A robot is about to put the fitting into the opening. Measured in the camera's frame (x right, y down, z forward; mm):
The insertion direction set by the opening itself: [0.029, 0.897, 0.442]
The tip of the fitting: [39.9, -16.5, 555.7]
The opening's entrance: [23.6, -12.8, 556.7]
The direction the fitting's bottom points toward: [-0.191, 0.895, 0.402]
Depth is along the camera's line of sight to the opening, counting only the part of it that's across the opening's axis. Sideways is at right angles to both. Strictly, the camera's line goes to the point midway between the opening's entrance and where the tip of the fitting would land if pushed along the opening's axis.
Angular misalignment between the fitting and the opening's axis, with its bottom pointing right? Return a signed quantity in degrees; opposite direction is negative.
-13

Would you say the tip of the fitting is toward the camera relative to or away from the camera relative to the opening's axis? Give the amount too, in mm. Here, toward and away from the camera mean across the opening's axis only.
Away, 1.5 mm

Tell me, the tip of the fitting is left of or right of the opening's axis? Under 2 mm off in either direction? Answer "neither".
Right

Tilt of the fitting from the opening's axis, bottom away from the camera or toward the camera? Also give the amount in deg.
Toward, 3°
